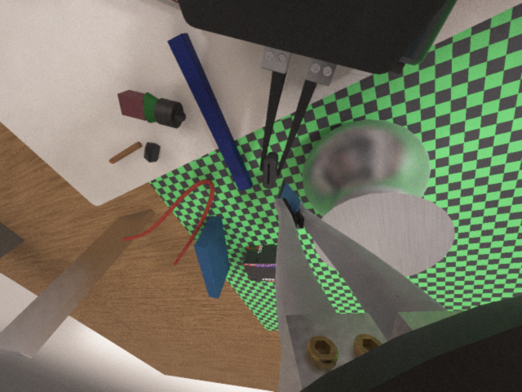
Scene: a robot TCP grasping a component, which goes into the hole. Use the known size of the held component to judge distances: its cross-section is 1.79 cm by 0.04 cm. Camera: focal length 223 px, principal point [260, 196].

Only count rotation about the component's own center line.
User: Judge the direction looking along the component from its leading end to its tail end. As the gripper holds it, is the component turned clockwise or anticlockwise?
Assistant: anticlockwise
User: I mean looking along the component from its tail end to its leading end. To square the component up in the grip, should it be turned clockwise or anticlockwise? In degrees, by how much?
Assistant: anticlockwise, 16 deg
